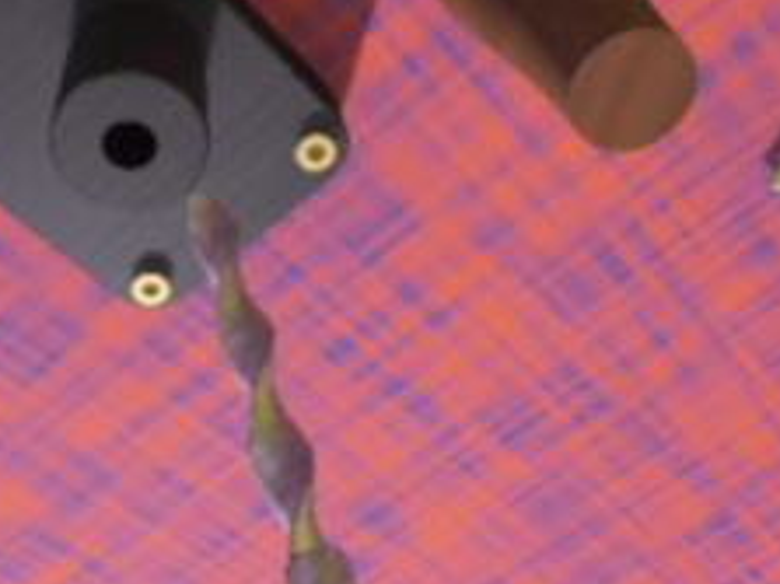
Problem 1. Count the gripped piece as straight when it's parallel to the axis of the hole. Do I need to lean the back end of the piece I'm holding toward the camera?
Yes.
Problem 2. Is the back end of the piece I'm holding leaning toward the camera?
No.
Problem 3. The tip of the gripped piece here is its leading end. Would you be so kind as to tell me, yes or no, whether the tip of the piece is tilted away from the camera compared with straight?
No
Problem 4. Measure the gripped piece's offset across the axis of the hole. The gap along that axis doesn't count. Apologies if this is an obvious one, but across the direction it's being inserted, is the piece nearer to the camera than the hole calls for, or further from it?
further
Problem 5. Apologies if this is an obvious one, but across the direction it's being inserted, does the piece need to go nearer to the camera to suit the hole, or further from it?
nearer
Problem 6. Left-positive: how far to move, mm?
9.0 mm
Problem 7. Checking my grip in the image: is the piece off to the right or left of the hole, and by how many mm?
Right, 9.0 mm
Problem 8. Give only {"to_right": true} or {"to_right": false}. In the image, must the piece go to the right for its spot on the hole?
{"to_right": false}
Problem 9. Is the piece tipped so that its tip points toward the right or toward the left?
Its tip points toward the left.
